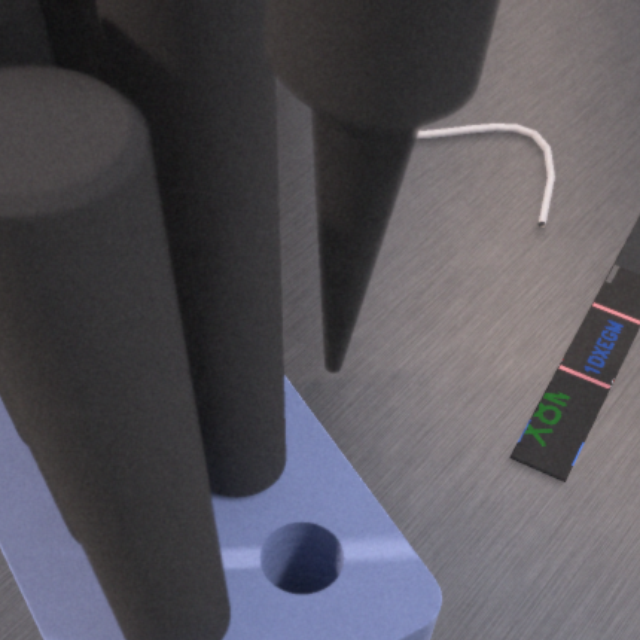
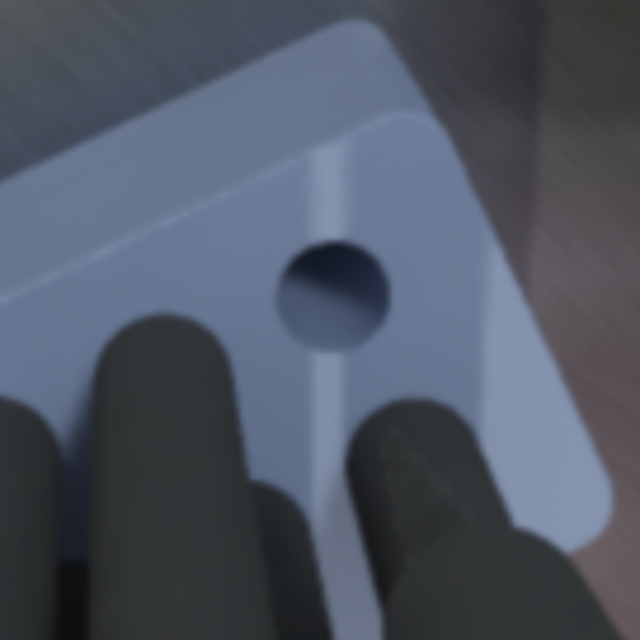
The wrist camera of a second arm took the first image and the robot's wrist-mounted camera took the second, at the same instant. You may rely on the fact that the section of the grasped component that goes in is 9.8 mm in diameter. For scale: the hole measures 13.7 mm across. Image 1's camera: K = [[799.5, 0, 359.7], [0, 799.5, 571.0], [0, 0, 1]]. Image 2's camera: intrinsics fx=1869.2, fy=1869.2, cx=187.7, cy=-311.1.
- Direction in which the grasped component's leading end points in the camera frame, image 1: [-0.12, 0.44, 0.89]
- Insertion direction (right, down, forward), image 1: [-0.06, 0.49, 0.87]
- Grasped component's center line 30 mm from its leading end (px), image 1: (365, 124)
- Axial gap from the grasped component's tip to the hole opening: 43.3 mm
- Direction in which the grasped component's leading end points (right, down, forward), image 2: [-0.11, -0.01, 0.99]
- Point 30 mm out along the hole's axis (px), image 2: (369, 411)
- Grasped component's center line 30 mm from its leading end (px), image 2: (469, 595)
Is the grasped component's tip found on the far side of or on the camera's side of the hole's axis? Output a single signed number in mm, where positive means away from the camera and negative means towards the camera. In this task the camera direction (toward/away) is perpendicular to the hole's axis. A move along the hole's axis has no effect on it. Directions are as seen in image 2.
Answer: -3.5
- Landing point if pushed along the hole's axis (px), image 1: (324, 555)
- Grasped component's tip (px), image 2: (388, 437)
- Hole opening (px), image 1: (302, 557)
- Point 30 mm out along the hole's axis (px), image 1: (302, 441)
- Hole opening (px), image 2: (333, 297)
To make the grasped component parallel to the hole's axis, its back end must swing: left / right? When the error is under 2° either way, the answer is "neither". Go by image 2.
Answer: Left
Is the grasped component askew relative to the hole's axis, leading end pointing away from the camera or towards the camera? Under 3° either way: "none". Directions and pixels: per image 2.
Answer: none
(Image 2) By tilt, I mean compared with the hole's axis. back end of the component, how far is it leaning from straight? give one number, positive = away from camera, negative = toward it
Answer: -2°
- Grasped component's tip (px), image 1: (333, 366)
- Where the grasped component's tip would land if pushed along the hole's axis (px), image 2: (332, 267)
